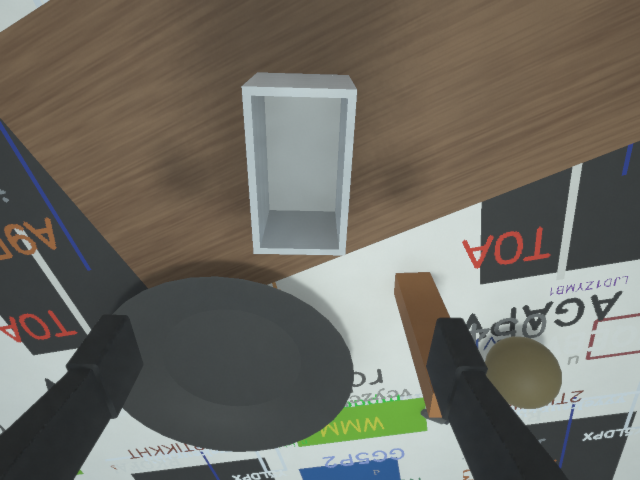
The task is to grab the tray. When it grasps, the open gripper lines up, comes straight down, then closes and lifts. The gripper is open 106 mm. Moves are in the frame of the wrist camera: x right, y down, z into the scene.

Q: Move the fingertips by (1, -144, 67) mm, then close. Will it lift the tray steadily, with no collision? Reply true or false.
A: false
